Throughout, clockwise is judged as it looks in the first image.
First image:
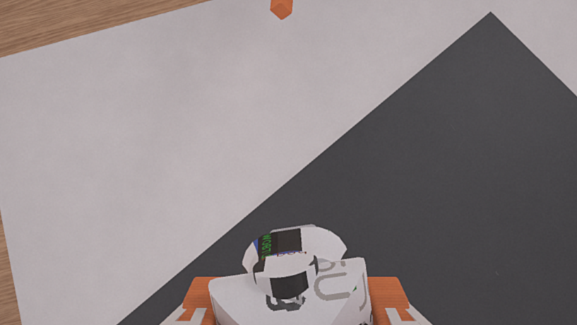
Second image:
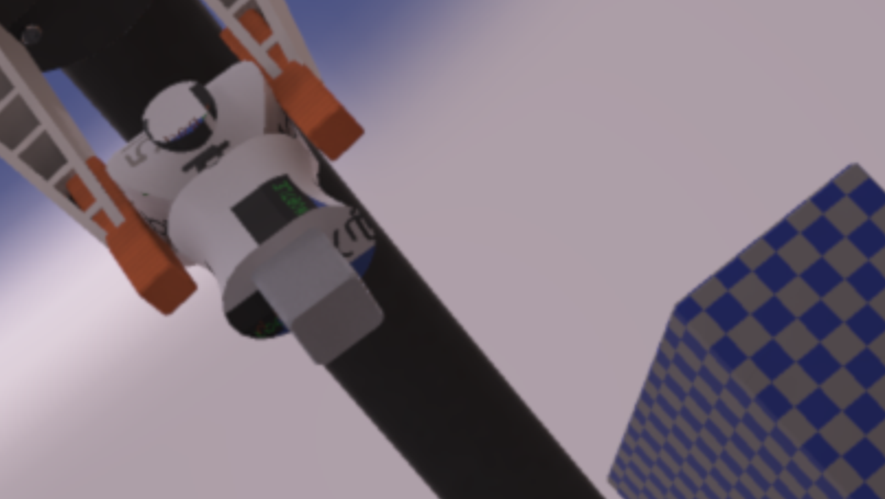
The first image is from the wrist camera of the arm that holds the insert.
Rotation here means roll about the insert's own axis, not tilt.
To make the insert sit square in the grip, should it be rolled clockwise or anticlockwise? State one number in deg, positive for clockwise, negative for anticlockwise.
8.8
